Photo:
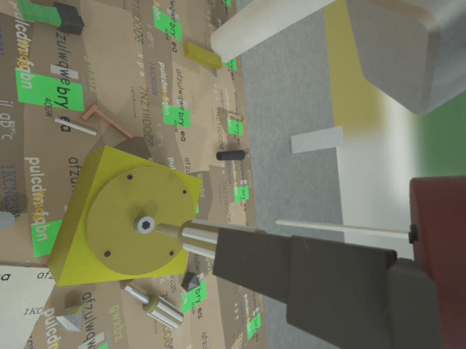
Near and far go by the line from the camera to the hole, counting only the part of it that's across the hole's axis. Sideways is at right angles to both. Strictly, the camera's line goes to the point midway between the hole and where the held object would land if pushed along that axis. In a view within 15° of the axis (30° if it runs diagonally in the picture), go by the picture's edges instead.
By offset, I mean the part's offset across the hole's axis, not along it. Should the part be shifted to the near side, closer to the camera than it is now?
Yes
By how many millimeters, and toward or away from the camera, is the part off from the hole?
1.8 mm away from the camera.
